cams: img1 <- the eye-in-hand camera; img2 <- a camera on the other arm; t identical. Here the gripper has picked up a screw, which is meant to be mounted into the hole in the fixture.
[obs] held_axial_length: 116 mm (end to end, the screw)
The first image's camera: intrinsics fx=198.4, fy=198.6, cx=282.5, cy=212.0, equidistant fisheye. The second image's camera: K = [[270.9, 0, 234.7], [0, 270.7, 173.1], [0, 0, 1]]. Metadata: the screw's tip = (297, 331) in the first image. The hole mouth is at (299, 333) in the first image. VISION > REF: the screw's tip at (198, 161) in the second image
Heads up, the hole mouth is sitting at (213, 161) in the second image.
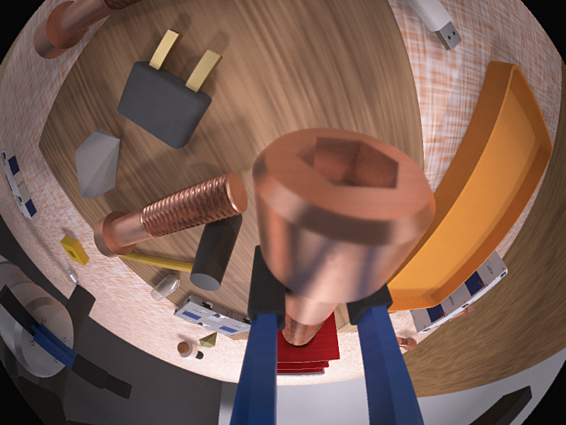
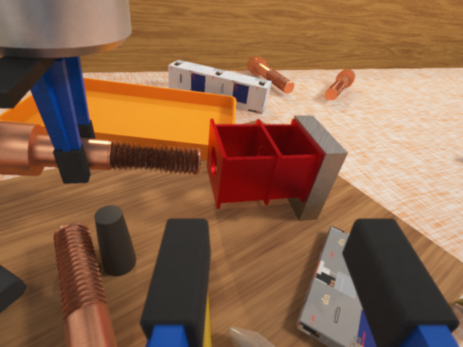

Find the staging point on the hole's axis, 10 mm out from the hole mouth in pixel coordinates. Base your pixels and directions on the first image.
(300, 329)
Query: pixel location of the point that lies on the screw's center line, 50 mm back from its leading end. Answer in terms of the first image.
(307, 306)
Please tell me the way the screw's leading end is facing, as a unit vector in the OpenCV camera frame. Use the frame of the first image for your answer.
[-0.01, 0.72, 0.69]
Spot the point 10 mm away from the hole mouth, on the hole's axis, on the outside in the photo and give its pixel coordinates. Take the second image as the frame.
(200, 162)
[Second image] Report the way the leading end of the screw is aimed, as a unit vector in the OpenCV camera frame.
[0.95, 0.05, 0.31]
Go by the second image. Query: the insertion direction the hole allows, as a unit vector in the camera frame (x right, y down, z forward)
[0.97, -0.05, 0.25]
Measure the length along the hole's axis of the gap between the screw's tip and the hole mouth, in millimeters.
11 mm
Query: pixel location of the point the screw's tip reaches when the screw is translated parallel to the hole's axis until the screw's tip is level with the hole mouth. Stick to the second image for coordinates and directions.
(214, 160)
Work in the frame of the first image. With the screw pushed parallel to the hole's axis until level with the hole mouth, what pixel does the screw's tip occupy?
(296, 336)
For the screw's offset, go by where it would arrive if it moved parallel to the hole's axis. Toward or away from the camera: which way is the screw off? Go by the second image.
Toward the camera
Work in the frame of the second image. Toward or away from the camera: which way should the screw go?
Away from the camera
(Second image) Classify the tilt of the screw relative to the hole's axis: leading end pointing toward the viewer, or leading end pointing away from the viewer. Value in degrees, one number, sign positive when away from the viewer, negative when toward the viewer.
3
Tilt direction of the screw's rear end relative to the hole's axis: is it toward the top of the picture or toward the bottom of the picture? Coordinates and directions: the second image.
Up
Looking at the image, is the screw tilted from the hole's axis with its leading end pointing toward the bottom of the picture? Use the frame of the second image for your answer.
Yes
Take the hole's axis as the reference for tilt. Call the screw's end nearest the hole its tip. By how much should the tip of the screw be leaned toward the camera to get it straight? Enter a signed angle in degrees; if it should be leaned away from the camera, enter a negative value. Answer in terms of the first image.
6°
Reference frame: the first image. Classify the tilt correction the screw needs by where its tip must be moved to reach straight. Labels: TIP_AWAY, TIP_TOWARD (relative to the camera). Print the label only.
TIP_TOWARD
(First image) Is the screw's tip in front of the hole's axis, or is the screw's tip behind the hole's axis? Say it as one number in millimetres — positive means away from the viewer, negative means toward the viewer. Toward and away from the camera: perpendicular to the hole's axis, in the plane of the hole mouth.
-2
